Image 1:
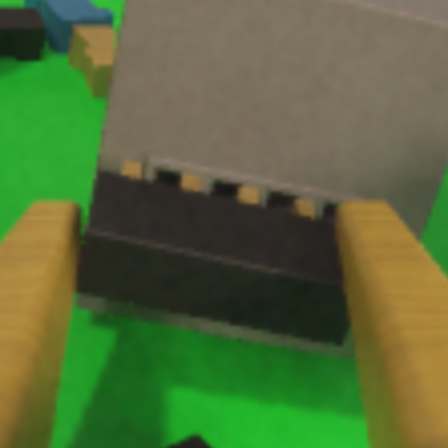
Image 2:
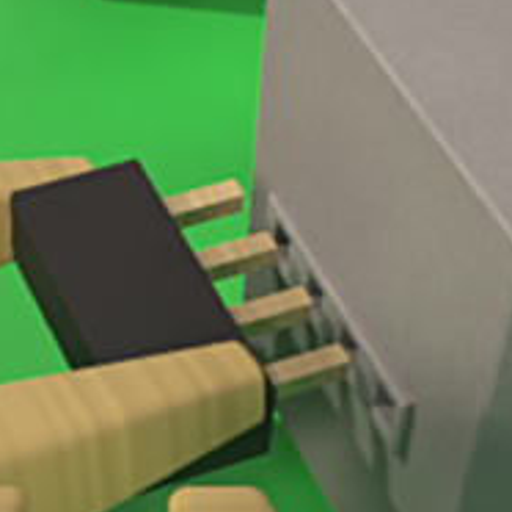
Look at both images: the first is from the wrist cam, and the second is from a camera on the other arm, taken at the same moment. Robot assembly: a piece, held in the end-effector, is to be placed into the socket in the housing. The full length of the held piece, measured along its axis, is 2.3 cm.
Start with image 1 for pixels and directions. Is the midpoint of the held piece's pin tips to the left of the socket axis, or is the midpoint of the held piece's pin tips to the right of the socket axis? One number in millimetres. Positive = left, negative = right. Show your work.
Leading end at (218, 189), socket at (252, 201)
Gap along the axis ≈ 2.1 mm
Pushed straight in, it lands at (218, 181)
Its miss has a component of 34.2 px left
Scale that way ≈ 7.23 px/mm
Offset = 34.2 / 7.23 = 4.7 mm
Answer: 4.7
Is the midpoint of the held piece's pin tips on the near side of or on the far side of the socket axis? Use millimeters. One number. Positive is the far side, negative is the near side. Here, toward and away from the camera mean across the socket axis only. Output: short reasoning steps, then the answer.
Image 1: leading end at (218, 189), socket at (252, 201)
Image 2: leading end at (288, 275), socket at (327, 320)
Let g be the gap along the axis, d the offset away from image 1's camera, and s the offset to the right in image 1
s ≈ -4.7 mm
In image 1 it looks -1.8 mm out along the axis: 0.51 g + 0.86 d + 0.03 s = -1.8
In image 2 it looks 2.6 mm out along the axis: 0.93 g + 0.22 d - 0.29 s = 2.6
Solving: g = 2.1 mm, d = -3.2 mm
Answer: -3.2
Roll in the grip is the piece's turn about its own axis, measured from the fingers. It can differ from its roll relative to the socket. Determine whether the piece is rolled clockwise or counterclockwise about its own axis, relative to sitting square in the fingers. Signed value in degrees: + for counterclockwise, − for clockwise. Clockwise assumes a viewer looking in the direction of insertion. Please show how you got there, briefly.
Across its leading end, its midline runs from (122, 167) to (310, 210)
Square in the fingers, that would run from (121, 189) to (314, 189)
So it's rolled about 14° clockwise
Answer: -14
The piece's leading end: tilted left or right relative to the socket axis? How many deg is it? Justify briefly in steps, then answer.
Leading end at (218, 189)
20 mm back along its center line: (219, 275)
If it were straight, that would be at (213, 274)
The difference has a component of 5.9 px right
At about 8.49 px/mm, that's 5.9 / 8.49 = 0.7 mm
Its rear end leans asin(0.7 / 20) = 2° that way, so its leading end points left
Answer: 2 degrees left
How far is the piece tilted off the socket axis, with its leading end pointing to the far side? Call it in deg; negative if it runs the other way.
0
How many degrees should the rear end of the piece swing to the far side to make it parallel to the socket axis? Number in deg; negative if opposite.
0
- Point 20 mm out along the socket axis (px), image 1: (252, 286)
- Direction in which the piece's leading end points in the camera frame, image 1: [0.00, -0.55, 0.84]
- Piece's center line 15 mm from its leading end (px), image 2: (149, 316)
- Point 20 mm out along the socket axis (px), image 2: (138, 372)
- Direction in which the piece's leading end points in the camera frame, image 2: [0.93, -0.30, 0.22]
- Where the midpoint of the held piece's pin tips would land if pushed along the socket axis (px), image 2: (307, 269)
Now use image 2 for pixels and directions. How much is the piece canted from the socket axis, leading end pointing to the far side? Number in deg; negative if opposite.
1
